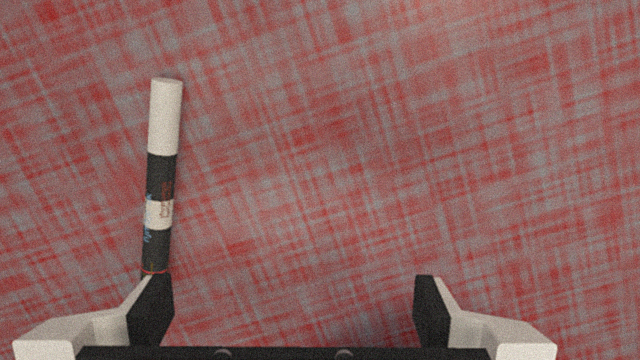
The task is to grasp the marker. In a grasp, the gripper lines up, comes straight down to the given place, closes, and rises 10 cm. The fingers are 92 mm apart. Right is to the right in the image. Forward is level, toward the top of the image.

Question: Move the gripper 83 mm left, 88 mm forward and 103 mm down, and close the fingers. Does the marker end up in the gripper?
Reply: No.
